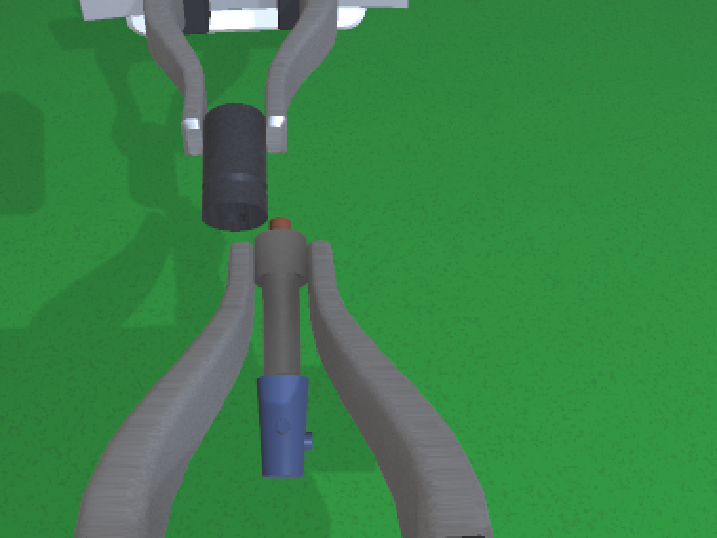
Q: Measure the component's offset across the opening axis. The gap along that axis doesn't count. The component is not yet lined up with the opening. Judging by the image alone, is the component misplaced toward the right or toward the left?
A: Toward the right

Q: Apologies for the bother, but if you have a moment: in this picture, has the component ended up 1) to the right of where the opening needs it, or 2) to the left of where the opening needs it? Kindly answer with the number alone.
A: 1

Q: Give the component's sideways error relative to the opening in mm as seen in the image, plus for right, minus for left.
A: +11.0 mm
